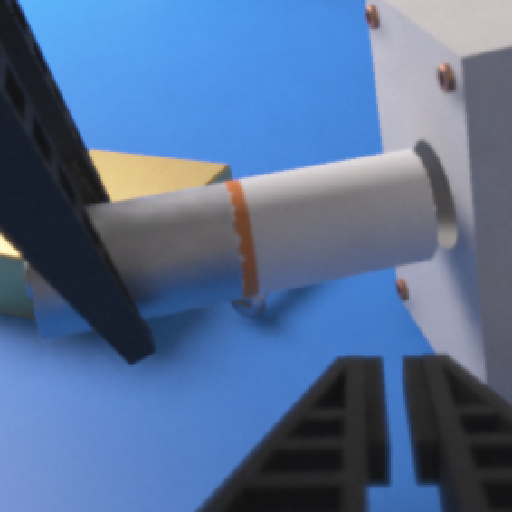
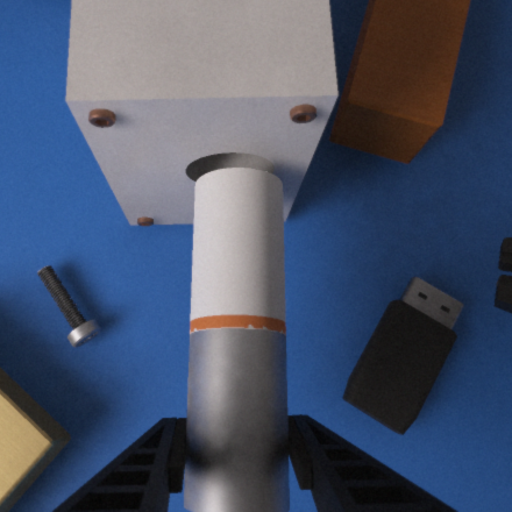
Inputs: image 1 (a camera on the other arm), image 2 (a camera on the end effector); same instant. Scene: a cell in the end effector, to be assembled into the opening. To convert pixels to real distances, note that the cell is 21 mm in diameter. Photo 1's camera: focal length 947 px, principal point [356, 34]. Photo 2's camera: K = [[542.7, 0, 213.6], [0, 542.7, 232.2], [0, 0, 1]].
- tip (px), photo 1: [420, 203]
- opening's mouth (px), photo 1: [434, 194]
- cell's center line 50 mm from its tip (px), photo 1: [153, 255]
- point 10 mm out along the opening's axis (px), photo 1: [385, 207]
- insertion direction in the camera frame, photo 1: [0.94, -0.20, 0.26]
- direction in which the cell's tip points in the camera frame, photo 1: [0.96, -0.14, 0.24]
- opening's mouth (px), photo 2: [229, 171]
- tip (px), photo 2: [238, 185]
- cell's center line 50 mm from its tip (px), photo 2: [237, 403]
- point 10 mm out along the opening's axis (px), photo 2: [231, 210]
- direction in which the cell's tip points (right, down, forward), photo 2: [0.02, -0.94, 0.33]
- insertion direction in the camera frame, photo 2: [-0.02, -0.96, 0.28]
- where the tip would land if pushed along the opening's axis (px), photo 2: [238, 171]
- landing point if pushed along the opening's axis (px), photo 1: [438, 199]
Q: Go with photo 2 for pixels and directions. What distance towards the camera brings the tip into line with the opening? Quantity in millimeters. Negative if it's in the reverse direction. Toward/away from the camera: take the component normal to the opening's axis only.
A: +0.2
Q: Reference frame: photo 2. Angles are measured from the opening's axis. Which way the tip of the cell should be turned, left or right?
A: It should be turned to the left.
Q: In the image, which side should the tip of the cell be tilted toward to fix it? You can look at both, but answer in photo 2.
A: Left
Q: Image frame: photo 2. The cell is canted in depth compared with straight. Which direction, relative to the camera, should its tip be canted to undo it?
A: Toward the camera
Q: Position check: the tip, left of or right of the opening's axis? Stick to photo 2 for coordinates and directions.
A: right
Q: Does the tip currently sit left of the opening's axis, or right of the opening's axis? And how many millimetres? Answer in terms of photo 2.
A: right, 2.1 mm
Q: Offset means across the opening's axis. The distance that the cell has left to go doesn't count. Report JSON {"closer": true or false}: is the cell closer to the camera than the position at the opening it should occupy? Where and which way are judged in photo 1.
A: {"closer": true}
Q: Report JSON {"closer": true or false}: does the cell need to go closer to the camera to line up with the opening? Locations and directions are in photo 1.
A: {"closer": false}
